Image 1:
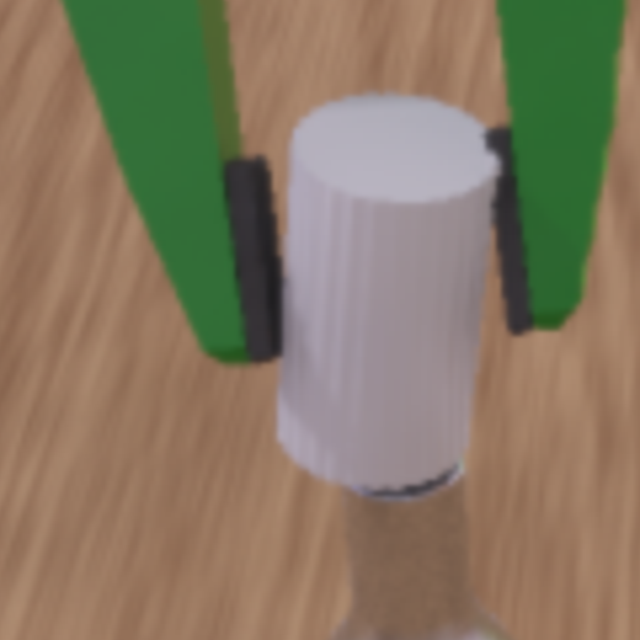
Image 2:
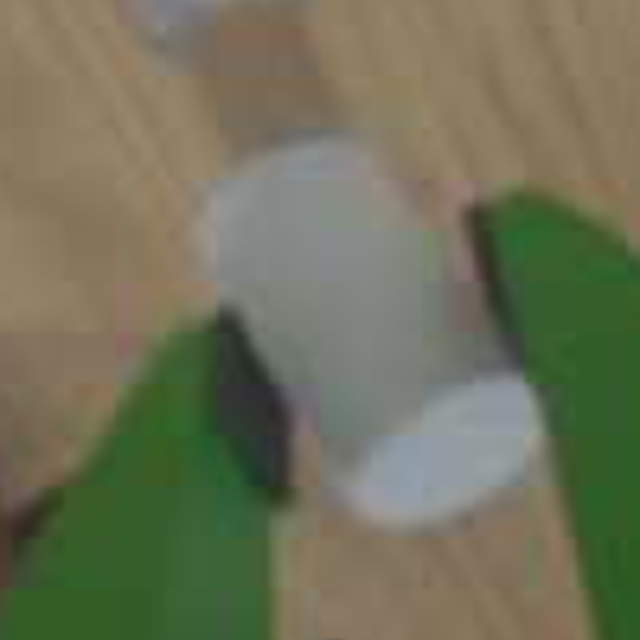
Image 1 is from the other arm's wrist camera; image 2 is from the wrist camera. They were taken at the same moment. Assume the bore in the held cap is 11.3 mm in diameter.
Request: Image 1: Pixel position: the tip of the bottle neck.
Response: (401, 459)

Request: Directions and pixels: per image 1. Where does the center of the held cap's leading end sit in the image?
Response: (372, 430)

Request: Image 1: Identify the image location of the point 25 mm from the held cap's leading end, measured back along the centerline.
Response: (394, 166)

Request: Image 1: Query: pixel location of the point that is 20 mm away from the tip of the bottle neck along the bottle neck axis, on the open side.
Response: (384, 253)

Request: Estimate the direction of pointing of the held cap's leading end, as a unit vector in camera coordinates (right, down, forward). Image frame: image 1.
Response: [-0.08, 0.77, 0.63]

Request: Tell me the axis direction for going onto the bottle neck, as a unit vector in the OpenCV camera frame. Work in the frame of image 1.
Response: [0.06, 0.78, 0.62]

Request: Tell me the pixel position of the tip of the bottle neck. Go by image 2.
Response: (302, 171)

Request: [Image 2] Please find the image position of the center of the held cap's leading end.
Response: (290, 210)

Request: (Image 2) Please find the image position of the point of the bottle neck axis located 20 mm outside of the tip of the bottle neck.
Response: (387, 361)

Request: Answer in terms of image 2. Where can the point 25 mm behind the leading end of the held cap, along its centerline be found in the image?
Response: (442, 436)

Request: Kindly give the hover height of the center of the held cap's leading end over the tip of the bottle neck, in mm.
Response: 3.0 mm

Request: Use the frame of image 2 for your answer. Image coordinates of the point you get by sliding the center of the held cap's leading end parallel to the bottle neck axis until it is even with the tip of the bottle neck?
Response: (278, 183)

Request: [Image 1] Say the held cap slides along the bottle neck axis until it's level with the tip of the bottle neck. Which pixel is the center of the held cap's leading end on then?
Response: (375, 460)

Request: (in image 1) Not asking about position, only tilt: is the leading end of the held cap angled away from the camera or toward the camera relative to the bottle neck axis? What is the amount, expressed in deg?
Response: away, 1°

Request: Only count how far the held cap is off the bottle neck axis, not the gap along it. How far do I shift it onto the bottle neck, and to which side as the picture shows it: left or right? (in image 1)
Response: 2.1 mm to the right

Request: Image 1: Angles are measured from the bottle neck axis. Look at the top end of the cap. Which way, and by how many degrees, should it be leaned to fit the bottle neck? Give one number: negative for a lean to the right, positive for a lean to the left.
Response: +8°
